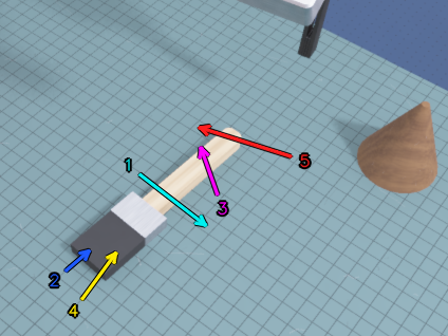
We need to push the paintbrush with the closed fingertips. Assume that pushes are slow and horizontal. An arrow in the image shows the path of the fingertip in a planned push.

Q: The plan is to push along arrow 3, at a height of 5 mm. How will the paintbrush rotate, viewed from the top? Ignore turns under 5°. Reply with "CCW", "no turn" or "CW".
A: CCW
